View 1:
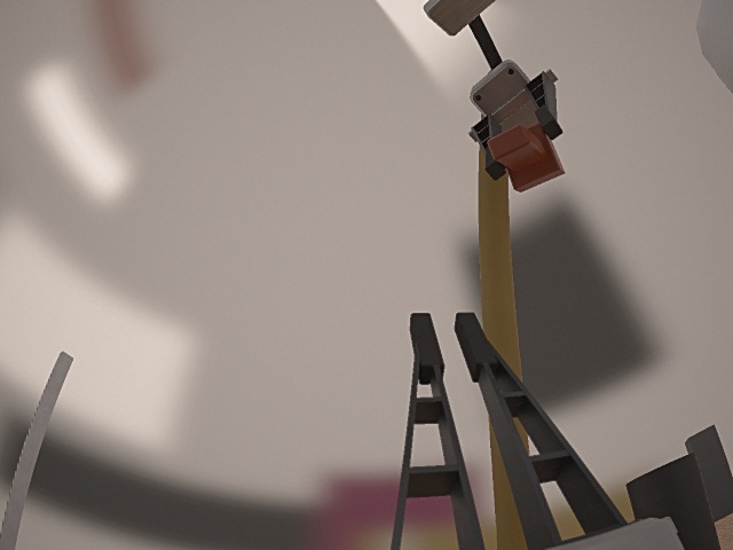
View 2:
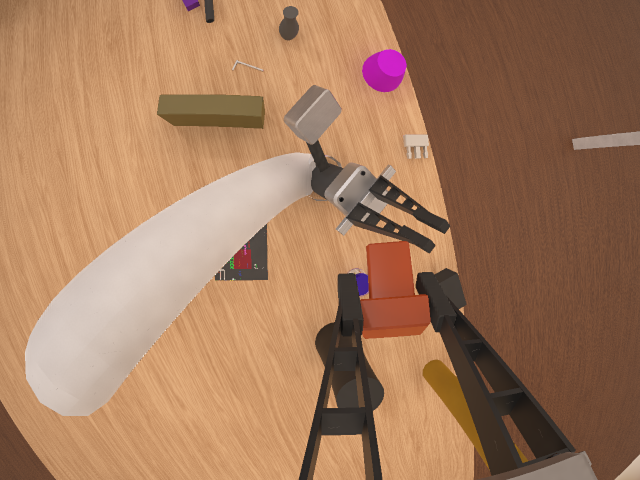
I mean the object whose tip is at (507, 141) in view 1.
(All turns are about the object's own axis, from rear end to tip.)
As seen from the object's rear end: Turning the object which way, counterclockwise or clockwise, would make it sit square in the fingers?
Clockwise
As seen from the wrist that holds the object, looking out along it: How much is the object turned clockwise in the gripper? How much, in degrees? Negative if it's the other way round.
-10
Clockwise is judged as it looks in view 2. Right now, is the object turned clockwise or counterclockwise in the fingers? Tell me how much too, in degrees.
10° counterclockwise
